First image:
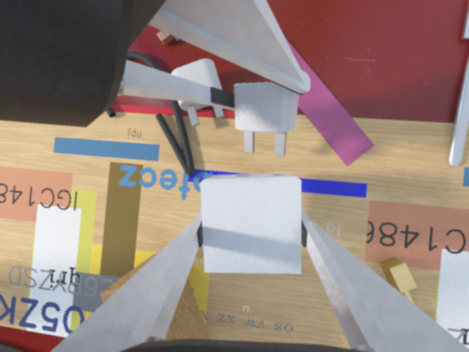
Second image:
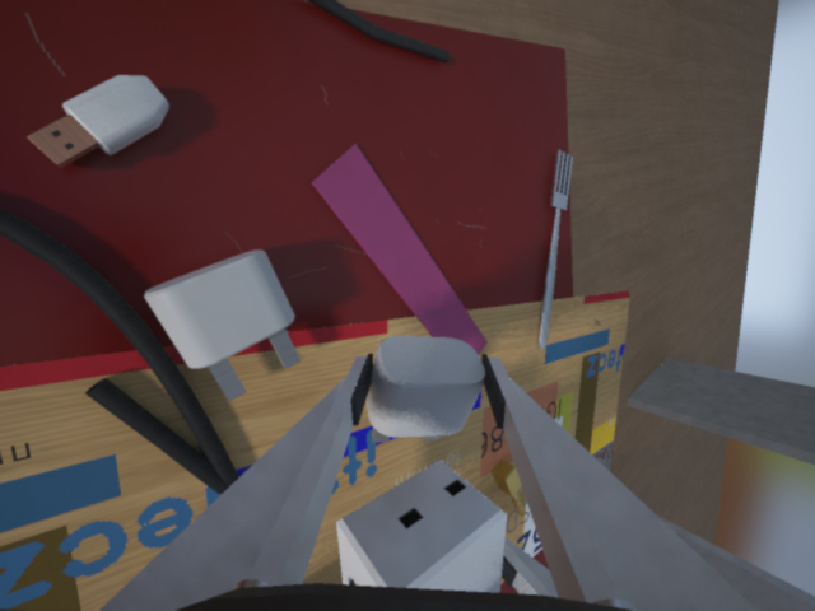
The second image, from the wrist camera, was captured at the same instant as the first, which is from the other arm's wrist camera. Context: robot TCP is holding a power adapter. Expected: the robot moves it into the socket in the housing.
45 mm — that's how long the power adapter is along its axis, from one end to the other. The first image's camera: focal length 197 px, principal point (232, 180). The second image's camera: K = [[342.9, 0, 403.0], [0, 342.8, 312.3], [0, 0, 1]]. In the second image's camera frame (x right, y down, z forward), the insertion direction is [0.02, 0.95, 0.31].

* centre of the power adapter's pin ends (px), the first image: (264, 154)
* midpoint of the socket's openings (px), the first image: (260, 175)
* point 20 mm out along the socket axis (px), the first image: (260, 141)
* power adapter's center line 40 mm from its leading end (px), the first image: (265, 91)
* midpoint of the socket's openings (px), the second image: (434, 502)
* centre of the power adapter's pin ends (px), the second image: (405, 437)
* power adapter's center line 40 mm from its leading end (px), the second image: (429, 368)
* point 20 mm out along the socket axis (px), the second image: (434, 457)
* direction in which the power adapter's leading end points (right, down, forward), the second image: [-0.21, 0.81, 0.55]
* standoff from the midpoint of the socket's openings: 13.2 mm
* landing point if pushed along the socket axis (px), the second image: (406, 463)
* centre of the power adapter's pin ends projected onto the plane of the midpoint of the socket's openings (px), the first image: (264, 173)
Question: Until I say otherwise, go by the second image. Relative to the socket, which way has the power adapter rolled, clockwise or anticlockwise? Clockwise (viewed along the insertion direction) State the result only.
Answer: clockwise
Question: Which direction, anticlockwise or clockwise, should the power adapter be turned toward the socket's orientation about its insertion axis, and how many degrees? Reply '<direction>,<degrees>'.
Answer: anticlockwise,24
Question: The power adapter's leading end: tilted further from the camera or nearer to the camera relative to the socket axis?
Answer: further
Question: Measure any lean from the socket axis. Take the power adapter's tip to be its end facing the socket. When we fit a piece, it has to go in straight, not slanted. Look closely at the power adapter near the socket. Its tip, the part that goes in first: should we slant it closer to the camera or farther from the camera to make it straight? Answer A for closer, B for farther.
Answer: A
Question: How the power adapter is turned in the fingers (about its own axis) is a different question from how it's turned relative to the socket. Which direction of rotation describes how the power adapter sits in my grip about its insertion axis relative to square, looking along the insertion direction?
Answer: Counterclockwise
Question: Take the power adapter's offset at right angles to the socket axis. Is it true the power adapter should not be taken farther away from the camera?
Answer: Yes
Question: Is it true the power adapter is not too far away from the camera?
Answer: No
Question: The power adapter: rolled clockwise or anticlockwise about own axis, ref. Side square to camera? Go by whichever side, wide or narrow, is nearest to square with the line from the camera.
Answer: anticlockwise
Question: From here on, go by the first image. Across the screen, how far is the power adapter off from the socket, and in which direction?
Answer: 2.3 mm to the right
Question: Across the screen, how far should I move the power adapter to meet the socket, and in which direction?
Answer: 2.3 mm to the left
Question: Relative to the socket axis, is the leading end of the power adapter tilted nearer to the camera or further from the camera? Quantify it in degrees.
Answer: further, 21 deg
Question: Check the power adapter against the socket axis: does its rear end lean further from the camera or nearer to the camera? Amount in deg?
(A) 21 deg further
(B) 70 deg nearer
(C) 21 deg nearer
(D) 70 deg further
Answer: C
